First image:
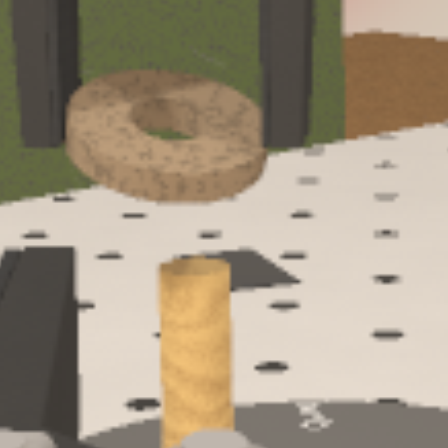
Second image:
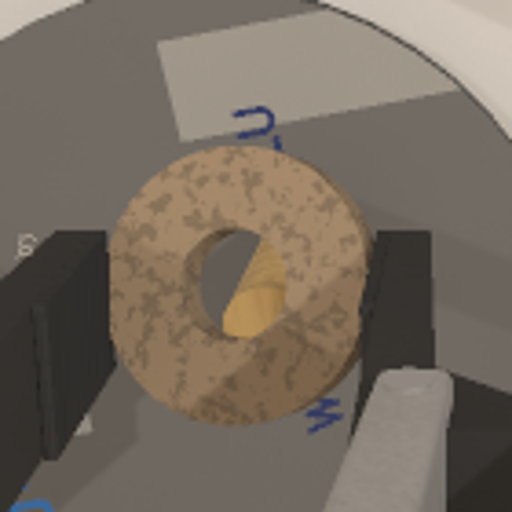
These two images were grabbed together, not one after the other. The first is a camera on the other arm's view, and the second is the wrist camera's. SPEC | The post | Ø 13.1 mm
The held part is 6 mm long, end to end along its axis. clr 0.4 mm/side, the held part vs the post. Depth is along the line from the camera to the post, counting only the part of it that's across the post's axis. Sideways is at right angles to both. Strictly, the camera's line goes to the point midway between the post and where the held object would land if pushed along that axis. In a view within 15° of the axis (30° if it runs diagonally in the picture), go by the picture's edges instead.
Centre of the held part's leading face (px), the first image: [165, 150]
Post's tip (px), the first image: [193, 266]
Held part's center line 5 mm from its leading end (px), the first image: [169, 124]
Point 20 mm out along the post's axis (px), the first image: [191, 158]
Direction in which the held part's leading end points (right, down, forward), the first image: [-0.15, 0.86, 0.49]
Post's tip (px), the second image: [266, 328]
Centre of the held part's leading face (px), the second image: [250, 284]
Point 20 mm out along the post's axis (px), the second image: [244, 382]
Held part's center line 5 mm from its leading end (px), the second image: [236, 284]
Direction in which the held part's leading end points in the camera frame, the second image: [0.20, 0.10, 0.98]
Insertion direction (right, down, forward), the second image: [0.00, -0.23, 0.97]
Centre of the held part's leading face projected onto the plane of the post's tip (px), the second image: [277, 228]
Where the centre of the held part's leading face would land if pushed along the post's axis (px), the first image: [169, 288]
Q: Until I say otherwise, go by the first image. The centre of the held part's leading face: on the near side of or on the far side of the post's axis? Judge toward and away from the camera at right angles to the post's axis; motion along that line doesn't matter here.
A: Near side
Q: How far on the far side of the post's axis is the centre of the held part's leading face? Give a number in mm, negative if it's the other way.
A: -15
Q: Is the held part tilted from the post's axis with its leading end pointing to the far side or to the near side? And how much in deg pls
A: 20 degrees to the far side
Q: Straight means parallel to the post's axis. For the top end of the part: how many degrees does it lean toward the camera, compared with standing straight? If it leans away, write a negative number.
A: +20°
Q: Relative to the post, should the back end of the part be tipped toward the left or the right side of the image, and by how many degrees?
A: Toward the left side, 9 degrees
